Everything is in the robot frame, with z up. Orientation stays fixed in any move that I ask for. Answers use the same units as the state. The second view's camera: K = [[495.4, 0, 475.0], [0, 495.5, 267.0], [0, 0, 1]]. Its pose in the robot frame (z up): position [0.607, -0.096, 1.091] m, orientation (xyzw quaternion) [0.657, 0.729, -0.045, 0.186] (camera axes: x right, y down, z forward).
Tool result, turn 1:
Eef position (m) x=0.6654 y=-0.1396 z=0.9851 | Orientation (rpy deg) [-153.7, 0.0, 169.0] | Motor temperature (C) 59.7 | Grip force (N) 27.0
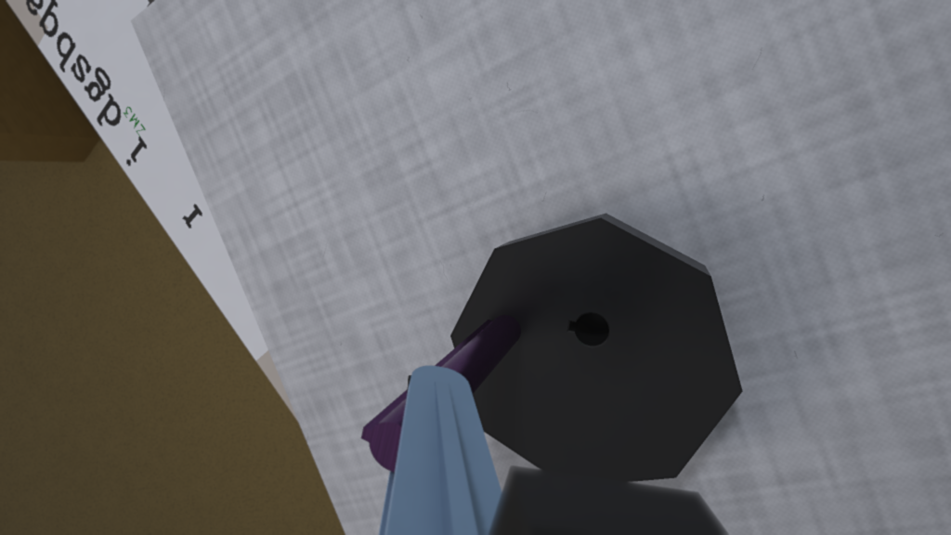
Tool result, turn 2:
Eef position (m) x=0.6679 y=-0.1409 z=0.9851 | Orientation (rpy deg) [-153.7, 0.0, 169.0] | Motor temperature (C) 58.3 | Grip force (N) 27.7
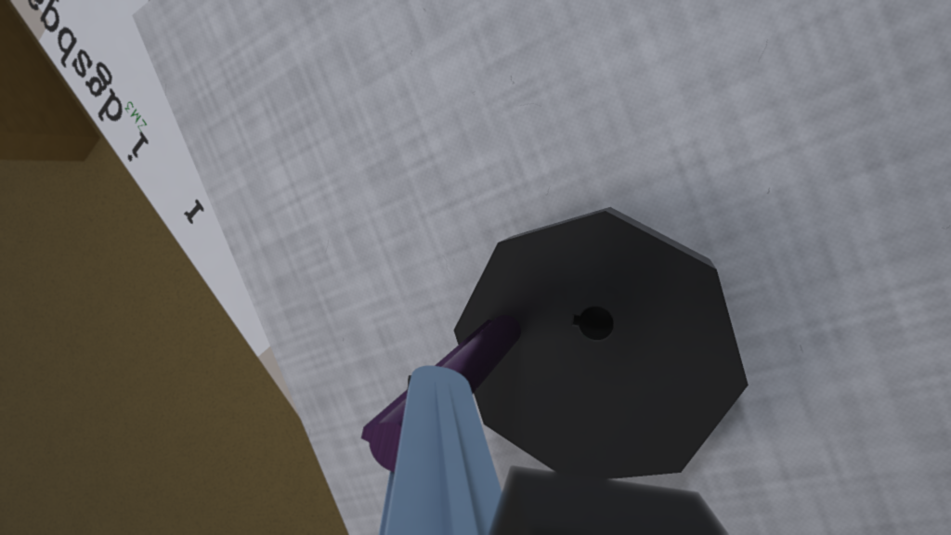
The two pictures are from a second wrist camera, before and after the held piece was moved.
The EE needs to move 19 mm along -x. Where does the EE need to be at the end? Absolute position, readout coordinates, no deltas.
x=0.6489 y=-0.1409 z=0.9851

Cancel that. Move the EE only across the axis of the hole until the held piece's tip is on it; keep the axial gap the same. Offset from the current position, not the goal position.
x=-0.0077 y=0.0318 z=0.0000

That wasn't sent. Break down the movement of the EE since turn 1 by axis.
x=0.0025 y=-0.0013 z=0.0000
